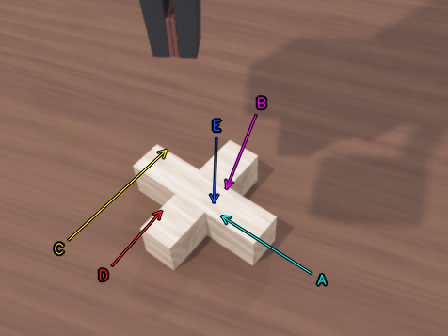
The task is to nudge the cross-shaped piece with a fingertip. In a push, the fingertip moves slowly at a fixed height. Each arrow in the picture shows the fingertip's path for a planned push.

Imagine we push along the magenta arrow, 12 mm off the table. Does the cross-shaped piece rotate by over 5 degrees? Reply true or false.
true

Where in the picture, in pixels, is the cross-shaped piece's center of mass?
(203, 202)

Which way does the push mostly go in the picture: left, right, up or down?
down

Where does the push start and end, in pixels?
From (255, 115) to (226, 188)
